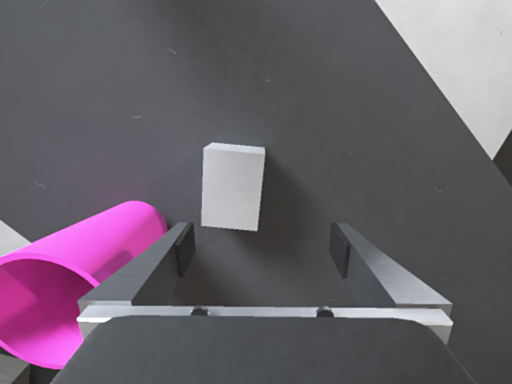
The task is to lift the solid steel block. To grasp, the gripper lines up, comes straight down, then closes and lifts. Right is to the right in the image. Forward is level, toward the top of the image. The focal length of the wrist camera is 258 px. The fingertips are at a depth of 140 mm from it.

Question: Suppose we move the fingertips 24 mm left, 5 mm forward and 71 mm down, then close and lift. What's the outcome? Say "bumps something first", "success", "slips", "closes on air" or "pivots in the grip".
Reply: success
